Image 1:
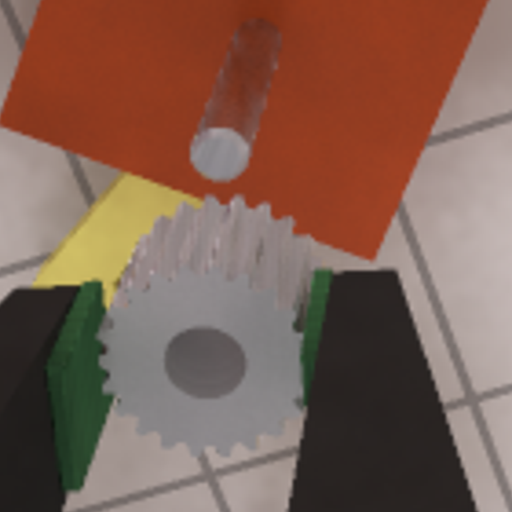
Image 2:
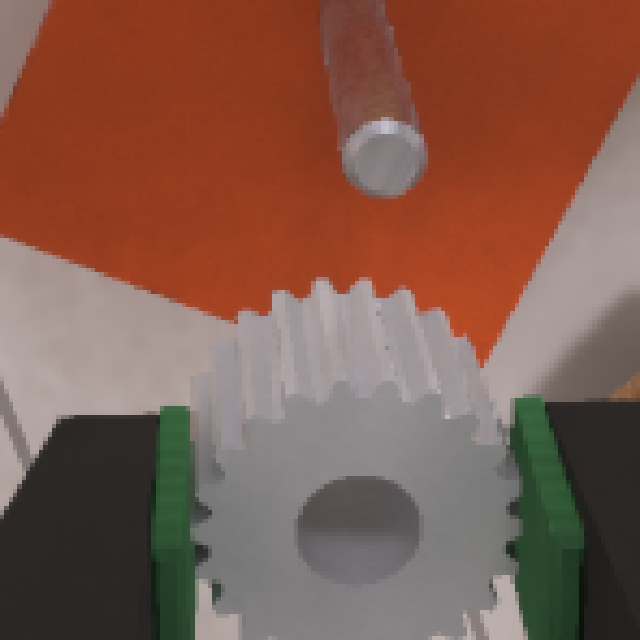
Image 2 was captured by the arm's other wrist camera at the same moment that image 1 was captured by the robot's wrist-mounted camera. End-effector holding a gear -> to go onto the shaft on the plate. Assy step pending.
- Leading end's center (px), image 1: x=228, y=285
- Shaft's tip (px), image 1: x=218, y=157
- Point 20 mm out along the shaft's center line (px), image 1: x=194, y=228
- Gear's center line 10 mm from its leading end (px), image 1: x=213, y=337
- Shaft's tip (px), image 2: x=386, y=163
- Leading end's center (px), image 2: x=338, y=414
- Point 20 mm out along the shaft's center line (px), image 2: x=408, y=258
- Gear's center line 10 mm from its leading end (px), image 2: x=351, y=491
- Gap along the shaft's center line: 39.2 mm
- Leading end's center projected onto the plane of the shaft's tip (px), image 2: x=310, y=193
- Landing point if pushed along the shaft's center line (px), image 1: x=269, y=136

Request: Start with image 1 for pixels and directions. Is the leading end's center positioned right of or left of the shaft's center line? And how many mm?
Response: Right, 6.4 mm

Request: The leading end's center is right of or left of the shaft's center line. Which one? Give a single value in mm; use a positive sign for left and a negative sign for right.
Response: -6.4

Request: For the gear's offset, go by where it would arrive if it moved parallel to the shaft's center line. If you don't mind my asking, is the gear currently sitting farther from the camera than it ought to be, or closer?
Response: closer

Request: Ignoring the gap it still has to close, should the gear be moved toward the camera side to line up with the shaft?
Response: No

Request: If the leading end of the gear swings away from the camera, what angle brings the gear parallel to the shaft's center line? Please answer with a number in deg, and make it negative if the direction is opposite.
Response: 2
